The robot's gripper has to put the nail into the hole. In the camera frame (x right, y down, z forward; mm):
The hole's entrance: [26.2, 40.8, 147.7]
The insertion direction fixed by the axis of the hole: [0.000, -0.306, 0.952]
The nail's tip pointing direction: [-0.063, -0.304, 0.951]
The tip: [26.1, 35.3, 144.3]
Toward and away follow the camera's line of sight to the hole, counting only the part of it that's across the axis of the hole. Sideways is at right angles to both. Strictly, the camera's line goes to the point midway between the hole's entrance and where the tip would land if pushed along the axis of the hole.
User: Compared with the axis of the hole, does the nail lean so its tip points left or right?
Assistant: left
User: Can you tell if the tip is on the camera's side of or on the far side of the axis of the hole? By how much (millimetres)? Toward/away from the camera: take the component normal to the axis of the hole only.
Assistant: 6.0 mm to the camera's side
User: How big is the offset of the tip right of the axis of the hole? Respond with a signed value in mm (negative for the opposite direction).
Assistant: +1.8
